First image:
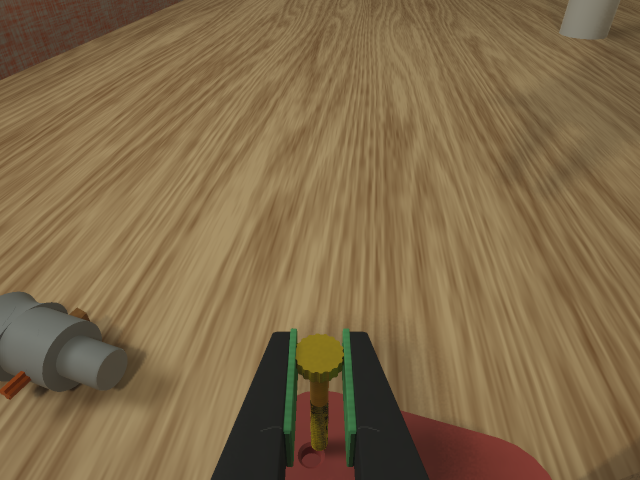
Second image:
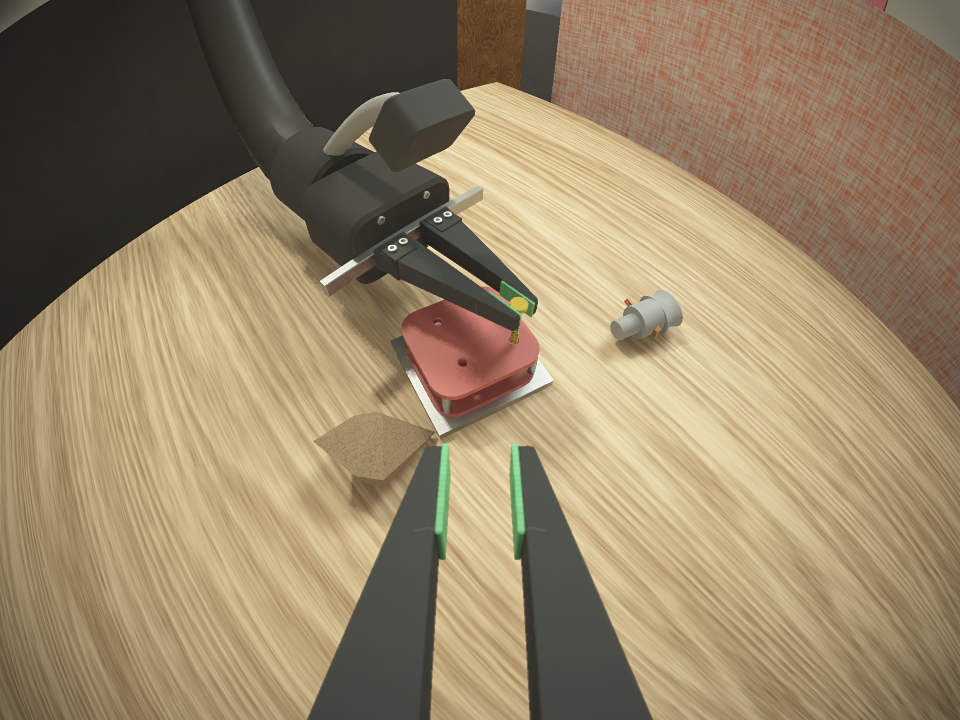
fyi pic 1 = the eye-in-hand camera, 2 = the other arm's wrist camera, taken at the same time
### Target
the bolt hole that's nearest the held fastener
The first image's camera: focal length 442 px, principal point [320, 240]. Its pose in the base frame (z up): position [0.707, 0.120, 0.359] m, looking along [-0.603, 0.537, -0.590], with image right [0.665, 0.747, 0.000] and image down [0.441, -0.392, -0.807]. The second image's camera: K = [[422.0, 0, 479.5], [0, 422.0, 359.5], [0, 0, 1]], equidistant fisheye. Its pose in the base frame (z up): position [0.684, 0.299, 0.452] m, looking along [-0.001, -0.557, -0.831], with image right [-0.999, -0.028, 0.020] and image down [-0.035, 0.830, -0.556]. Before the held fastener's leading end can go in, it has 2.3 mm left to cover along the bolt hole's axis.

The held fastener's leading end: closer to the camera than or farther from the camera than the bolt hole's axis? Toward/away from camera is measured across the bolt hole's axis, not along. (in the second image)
closer

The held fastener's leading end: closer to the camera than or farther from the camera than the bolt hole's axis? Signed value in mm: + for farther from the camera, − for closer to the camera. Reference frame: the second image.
-2.5

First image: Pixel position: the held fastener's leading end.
[319, 443]

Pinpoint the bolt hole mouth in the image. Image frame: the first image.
[311, 455]

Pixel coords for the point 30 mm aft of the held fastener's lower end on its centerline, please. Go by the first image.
[319, 360]

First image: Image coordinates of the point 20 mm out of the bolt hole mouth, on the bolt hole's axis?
[310, 404]

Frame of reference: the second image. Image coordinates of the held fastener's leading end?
[513, 341]

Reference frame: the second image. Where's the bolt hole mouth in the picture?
[513, 340]

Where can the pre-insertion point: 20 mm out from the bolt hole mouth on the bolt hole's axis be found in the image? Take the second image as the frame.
[516, 318]

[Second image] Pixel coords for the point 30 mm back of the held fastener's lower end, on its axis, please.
[518, 306]

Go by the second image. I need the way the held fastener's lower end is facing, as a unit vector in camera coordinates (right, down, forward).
[-0.02, 0.56, 0.83]

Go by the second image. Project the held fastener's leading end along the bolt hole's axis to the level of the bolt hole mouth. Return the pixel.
[513, 343]

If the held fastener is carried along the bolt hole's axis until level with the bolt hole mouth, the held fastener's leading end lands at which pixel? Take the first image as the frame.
[319, 448]

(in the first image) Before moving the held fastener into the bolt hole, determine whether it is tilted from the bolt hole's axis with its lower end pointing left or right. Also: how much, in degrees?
0°
